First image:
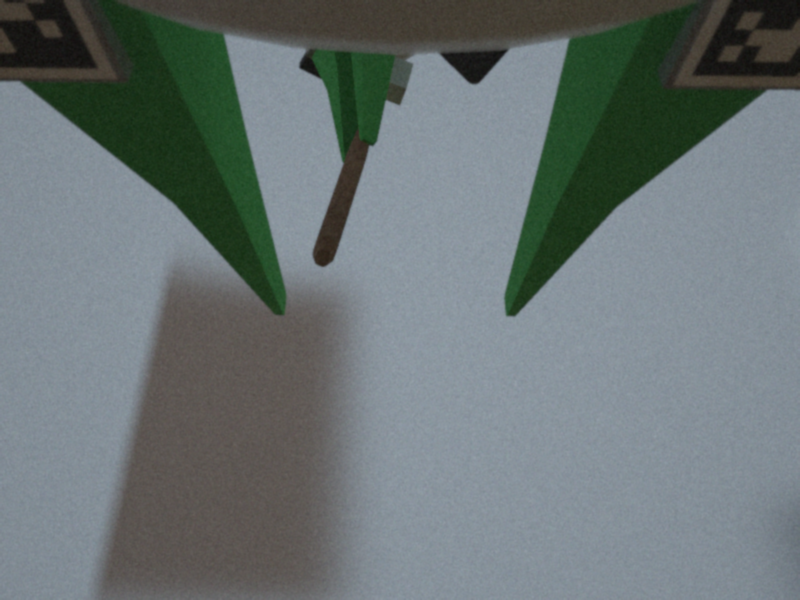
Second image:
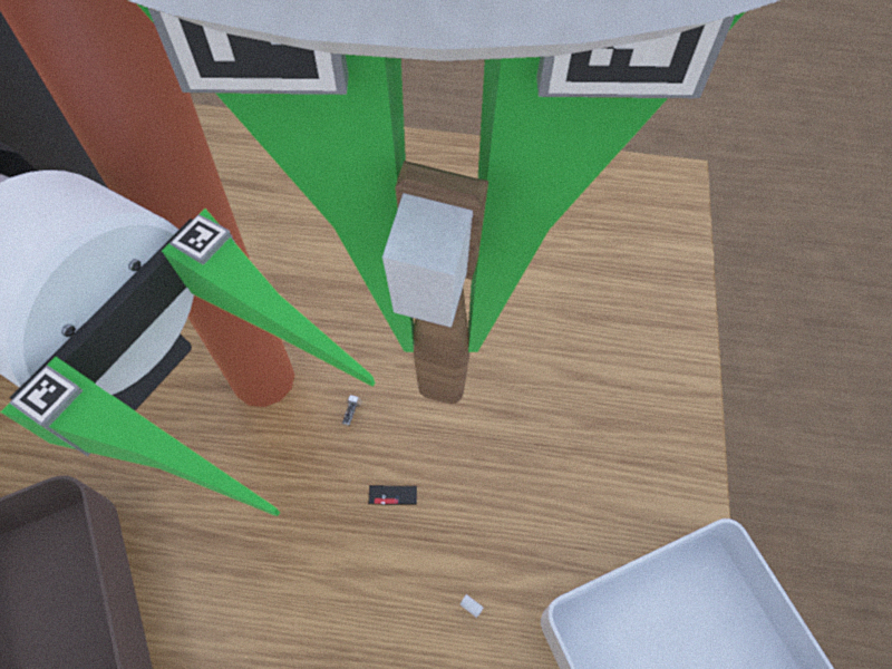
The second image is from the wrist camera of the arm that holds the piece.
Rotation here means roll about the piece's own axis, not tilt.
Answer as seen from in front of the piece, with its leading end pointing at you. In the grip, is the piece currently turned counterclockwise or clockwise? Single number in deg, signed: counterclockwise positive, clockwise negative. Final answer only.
14.9
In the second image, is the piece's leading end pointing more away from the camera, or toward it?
Away
